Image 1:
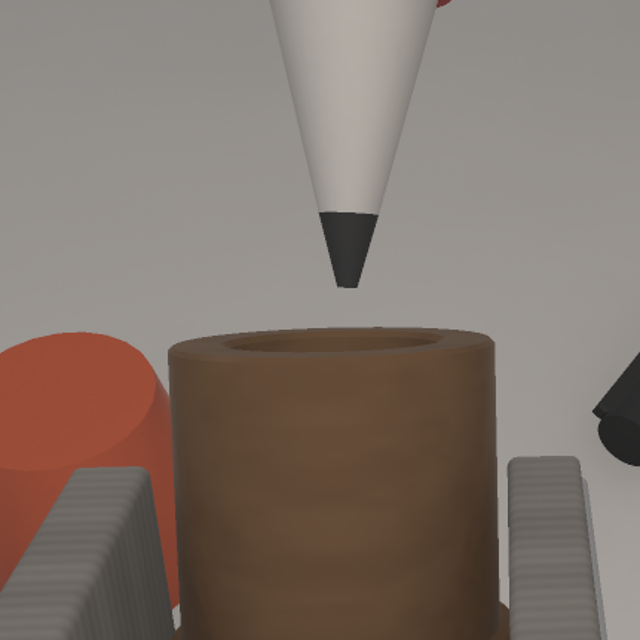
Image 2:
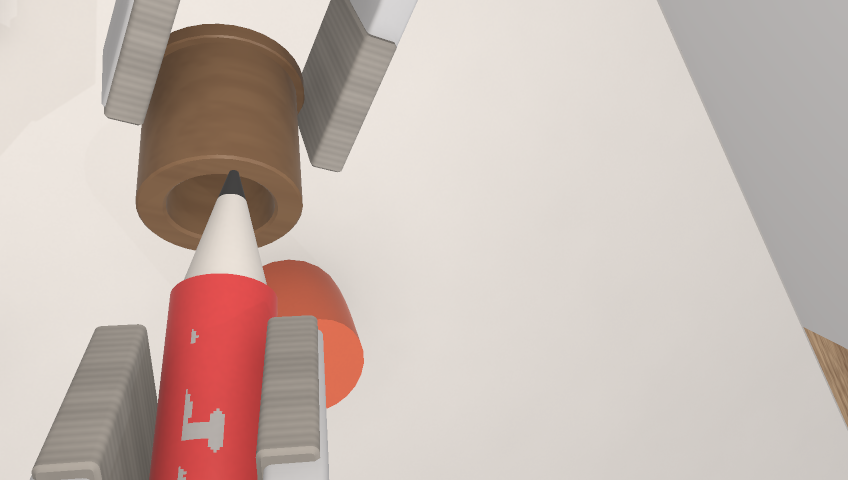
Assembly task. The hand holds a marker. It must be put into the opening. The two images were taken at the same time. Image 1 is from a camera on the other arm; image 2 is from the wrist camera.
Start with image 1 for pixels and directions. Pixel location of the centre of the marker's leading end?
[347, 287]
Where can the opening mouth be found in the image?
[335, 340]
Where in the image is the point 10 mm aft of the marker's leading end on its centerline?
[350, 150]
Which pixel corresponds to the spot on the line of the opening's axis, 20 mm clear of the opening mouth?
[327, 105]
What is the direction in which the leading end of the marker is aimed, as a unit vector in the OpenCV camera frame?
[-0.03, 1.00, 0.05]
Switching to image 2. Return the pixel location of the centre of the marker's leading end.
[233, 172]
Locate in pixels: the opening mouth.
[221, 209]
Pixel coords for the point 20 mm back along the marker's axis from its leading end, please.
[225, 290]
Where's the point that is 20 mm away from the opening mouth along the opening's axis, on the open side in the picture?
[220, 312]
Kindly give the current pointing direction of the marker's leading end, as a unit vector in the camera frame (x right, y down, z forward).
[-0.06, -0.84, 0.53]
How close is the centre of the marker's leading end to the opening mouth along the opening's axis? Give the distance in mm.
5.4 mm
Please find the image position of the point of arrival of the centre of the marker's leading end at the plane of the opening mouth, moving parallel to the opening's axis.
[233, 145]
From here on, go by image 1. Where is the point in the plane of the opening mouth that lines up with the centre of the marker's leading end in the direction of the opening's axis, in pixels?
[349, 361]
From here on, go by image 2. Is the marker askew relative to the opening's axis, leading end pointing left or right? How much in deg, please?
3 degrees right
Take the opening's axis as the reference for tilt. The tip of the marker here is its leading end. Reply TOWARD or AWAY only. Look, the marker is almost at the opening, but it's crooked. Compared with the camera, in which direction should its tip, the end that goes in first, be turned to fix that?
AWAY
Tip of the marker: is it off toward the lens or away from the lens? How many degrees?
Toward the lens, 2°
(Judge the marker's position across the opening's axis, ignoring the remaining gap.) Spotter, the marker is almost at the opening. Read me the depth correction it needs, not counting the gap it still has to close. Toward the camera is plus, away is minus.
-16.5 mm
